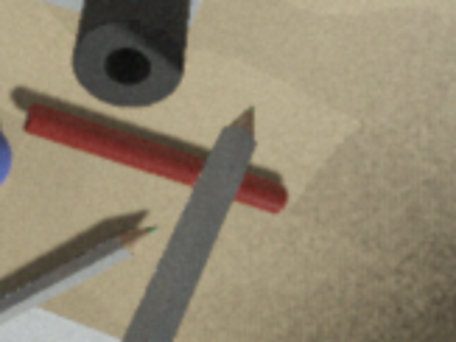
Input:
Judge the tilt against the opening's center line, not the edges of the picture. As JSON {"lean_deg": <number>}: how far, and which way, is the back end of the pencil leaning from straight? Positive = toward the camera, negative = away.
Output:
{"lean_deg": 4.0}

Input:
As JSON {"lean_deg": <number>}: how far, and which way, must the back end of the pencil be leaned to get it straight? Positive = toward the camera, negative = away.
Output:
{"lean_deg": -4.0}

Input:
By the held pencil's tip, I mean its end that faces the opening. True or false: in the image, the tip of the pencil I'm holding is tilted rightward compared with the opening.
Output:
True

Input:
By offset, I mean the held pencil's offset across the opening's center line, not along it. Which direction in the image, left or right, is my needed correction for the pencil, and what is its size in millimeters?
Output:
Left, 26.9 mm

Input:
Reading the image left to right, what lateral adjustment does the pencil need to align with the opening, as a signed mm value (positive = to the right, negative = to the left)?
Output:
-26.9 mm

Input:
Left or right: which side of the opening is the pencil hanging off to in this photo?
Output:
right

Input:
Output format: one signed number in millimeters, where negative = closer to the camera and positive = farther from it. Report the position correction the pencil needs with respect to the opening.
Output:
-8.4
